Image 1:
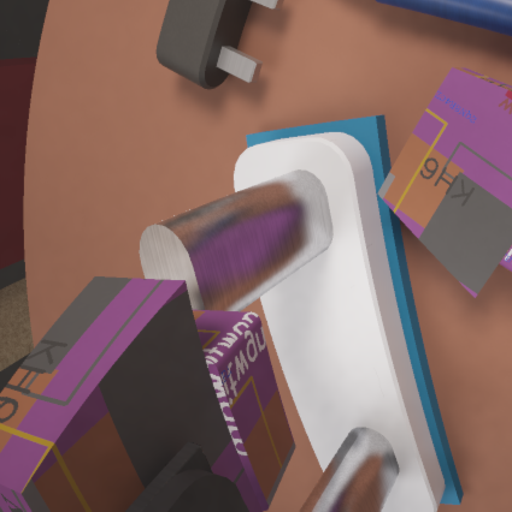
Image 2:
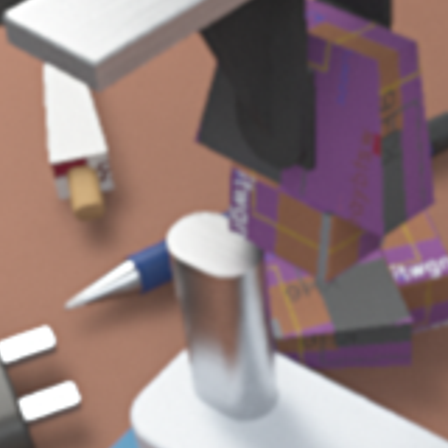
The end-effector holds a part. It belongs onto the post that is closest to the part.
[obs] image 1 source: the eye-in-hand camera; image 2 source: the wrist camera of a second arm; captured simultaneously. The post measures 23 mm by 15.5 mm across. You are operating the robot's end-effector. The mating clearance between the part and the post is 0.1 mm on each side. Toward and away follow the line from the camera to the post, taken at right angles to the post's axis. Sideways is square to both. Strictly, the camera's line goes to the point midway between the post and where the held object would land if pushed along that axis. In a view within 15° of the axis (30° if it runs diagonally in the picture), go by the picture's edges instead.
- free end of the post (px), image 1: (171, 286)
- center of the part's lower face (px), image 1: (227, 382)
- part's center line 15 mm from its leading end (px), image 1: (191, 431)
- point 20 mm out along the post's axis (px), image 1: (93, 332)
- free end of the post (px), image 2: (216, 243)
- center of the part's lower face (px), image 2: (305, 237)
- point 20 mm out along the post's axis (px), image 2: (207, 175)
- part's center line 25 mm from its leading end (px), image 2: (314, 136)
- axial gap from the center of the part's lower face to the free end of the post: 2.8 mm
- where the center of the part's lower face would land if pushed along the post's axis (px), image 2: (306, 246)
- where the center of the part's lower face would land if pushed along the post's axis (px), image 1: (236, 375)
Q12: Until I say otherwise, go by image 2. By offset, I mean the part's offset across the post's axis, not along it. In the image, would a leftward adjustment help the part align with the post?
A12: Yes
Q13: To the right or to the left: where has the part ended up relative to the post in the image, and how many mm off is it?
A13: To the right, 19.5 mm
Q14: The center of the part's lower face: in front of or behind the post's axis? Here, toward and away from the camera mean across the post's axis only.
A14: in front
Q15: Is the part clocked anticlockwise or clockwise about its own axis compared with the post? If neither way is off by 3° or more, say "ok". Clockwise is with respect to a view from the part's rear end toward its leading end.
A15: clockwise
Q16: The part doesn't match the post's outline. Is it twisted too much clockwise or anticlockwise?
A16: clockwise
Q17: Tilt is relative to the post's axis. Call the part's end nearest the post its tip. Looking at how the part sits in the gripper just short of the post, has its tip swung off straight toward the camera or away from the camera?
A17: Its tip has swung 9° toward the camera.
